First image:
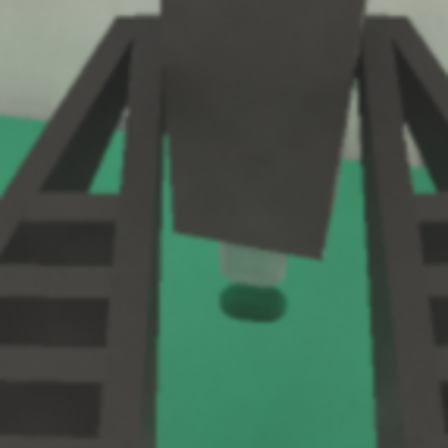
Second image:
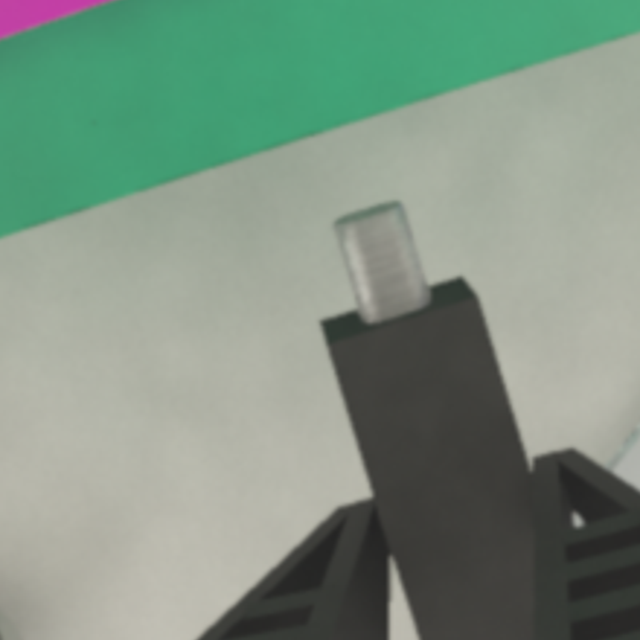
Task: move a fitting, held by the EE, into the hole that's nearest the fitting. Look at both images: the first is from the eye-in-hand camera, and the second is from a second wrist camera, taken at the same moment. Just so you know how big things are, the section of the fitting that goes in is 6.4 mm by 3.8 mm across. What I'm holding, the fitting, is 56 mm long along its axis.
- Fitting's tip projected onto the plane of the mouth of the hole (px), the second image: (325, 79)
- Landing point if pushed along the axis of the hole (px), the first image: (250, 332)
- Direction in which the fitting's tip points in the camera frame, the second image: [-0.26, -0.94, -0.20]
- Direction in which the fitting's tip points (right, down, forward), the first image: [-0.02, 0.71, 0.71]
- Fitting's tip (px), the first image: (252, 268)
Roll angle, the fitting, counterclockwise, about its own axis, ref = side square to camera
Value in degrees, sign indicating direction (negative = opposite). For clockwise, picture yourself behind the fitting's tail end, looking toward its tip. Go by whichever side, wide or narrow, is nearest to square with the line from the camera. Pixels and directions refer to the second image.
-3
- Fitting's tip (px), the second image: (367, 212)
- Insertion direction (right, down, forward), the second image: [-0.29, -0.94, -0.21]
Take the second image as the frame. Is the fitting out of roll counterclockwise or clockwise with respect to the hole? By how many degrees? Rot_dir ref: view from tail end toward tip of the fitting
3 degrees clockwise
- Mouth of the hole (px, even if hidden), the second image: (326, 73)
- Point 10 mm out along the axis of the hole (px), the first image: (254, 248)
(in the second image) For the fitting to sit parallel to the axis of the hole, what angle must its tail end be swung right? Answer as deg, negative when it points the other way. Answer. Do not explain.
+1
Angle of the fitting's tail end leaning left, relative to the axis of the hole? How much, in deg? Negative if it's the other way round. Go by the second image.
+1
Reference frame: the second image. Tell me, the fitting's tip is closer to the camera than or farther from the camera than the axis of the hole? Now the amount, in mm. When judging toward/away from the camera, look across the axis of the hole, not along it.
3.7 mm closer
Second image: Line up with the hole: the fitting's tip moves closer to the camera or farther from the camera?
Farther
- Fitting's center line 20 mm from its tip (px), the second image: (430, 420)
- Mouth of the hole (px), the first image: (253, 302)
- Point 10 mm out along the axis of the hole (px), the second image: (361, 181)
